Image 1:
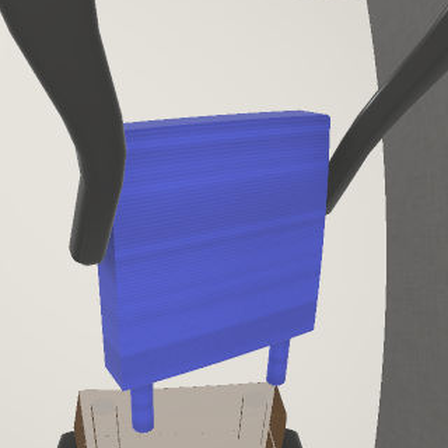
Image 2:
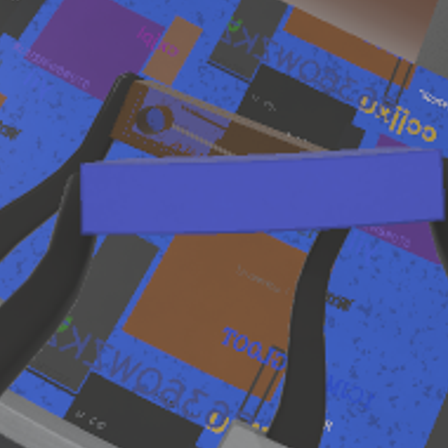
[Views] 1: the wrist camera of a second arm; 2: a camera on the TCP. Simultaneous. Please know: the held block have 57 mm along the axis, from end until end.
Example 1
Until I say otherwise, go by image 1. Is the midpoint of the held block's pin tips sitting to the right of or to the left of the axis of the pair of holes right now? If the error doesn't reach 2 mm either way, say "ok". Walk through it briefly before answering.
Tip at (213, 404), pair of holes at (180, 403)
Gap along the axis ≈ 0.8 mm
Pushed straight in, it lands at (213, 407)
Its miss has a component of 33.6 px to the right
Scale that way ≈ 4.82 px/mm
Offset = 33.6 / 4.82 = 7.0 mm
=> right

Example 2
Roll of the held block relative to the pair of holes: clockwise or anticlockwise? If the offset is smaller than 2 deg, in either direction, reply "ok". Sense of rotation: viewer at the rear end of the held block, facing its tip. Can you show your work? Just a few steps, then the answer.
Across its tip, its midline runs from (133, 431) to (282, 379)
Matched to the pair of holes, that would run from (126, 408) to (297, 398)
So it's rolled about 24° anticlockwise
=> anticlockwise

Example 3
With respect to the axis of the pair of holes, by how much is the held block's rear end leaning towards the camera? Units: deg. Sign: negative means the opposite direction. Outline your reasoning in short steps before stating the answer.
Tip at (213, 404)
50 mm back along its center line: (220, 160)
If it were straight, that would be at (222, 166)
The difference has a component of 6.2 px further from the camera
At about 1.69 px/mm, that's 6.2 / 1.69 = 3.7 mm
Its rear end leans asin(3.7 / 50) = 4° that way, so its tip points nearer to the camera
=> -4
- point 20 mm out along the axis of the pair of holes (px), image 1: (180, 324)
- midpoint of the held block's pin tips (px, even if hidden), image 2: (261, 176)
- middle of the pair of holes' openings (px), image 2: (230, 153)
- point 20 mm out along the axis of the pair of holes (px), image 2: (222, 164)
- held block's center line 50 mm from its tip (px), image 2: (262, 193)
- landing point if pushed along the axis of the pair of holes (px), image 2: (261, 176)

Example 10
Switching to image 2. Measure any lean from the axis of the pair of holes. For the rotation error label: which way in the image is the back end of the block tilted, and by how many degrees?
Right, 2°

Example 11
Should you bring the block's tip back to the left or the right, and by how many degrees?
The right, 2°
